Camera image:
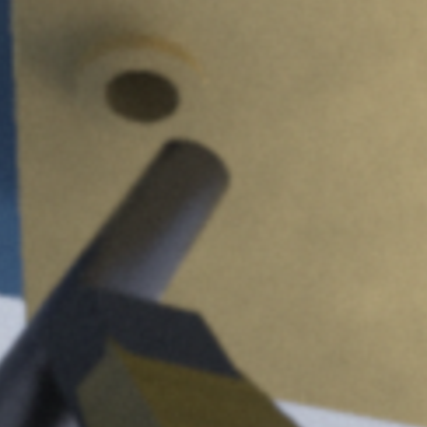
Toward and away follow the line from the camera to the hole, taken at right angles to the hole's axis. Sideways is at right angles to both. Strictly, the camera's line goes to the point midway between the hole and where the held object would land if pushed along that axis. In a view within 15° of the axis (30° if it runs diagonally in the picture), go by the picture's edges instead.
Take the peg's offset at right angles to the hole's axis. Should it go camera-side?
Yes.
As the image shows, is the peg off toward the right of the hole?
Yes
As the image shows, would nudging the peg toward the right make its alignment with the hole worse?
Yes
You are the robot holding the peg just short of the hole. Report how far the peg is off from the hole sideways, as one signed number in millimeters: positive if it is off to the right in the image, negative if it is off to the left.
+3.9 mm
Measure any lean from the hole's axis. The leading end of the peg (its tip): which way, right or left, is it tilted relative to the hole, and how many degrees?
Right, 24°
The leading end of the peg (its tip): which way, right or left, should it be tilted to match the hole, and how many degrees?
Left, 24°
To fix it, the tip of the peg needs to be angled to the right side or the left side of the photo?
It needs to be angled to the left side.
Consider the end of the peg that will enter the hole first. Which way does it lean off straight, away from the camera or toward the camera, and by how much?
Away from the camera, 11°
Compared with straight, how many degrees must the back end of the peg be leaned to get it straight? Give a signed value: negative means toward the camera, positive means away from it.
+11°
